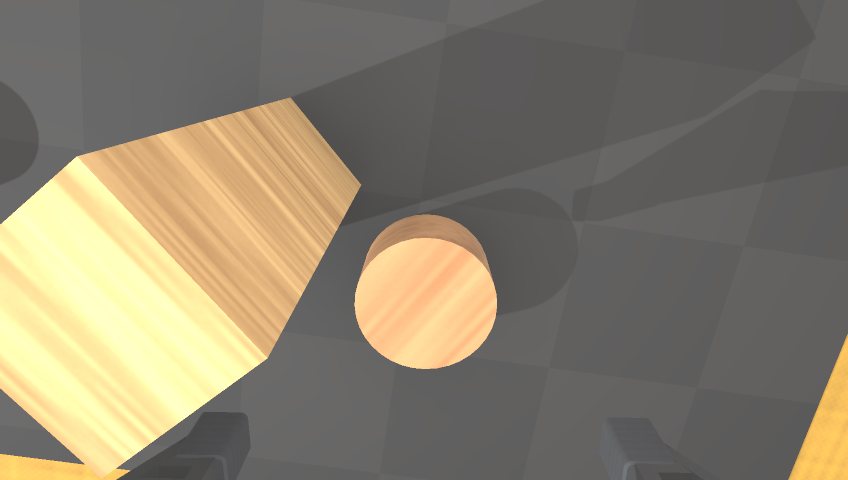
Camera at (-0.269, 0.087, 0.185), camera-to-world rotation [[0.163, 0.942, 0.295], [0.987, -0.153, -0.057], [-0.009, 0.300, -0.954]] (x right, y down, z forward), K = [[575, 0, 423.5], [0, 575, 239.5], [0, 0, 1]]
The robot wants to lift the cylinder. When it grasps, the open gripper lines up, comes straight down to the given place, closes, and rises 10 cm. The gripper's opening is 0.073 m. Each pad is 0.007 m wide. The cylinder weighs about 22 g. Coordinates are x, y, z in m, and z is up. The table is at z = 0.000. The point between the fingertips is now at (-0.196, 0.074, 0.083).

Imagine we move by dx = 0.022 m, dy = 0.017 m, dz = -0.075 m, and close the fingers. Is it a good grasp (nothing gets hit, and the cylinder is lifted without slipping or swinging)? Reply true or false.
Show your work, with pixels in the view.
Open fingertips: (378, 342) and (591, 345)
Their height above the table: 0.007 m
Way in: clear.
The fingers overlap it by 0.019 m from their tips.
They only catch its edge, so the first finger pushes it aside.
Answer: false
